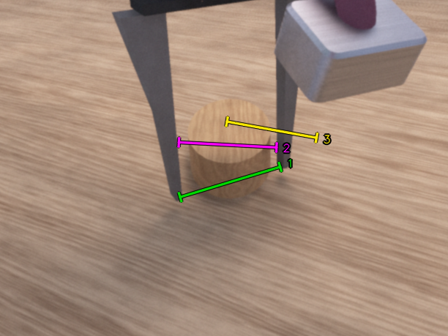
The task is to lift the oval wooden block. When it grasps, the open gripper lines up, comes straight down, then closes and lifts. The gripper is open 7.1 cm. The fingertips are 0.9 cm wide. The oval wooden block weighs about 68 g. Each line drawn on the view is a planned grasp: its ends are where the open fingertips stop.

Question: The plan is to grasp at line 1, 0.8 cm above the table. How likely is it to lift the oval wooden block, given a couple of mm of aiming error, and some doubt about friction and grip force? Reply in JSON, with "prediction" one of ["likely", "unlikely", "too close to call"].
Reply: {"prediction": "unlikely"}
